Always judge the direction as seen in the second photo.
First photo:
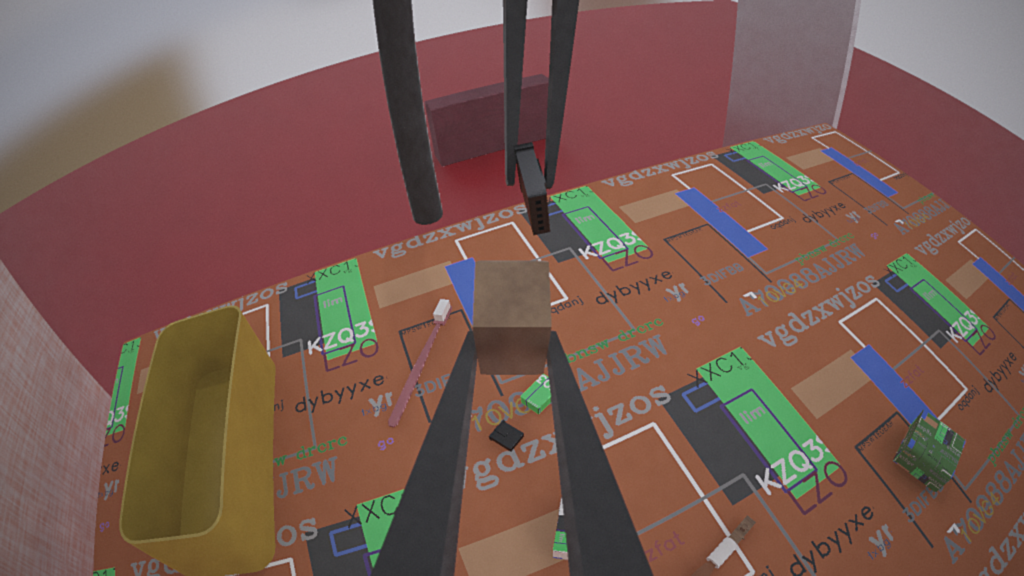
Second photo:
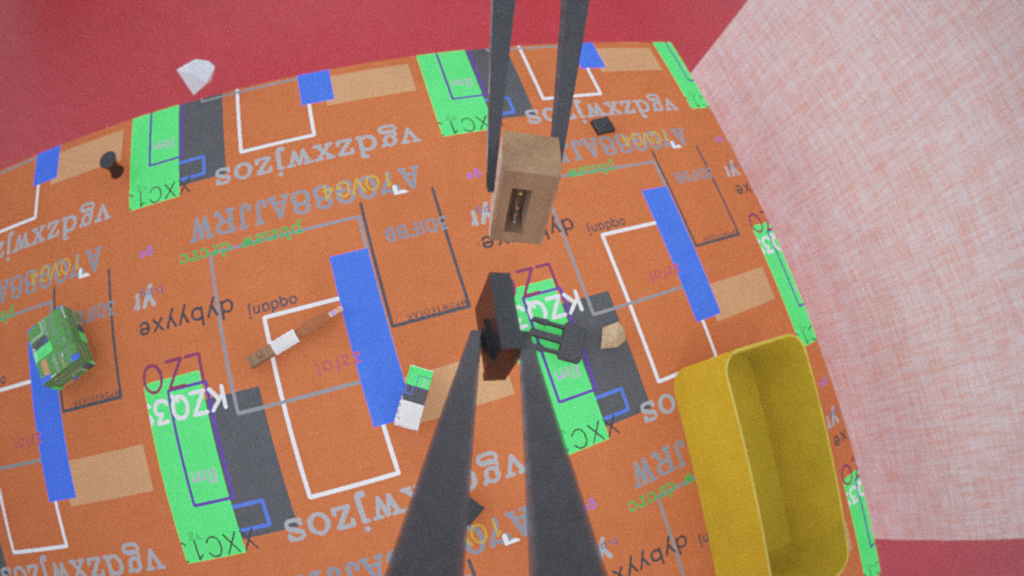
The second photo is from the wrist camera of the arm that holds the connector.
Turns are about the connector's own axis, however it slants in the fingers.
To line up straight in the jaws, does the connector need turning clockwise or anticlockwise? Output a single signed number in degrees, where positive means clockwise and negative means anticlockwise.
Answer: -14
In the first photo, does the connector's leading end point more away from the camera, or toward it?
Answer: toward
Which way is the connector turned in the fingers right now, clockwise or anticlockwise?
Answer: clockwise
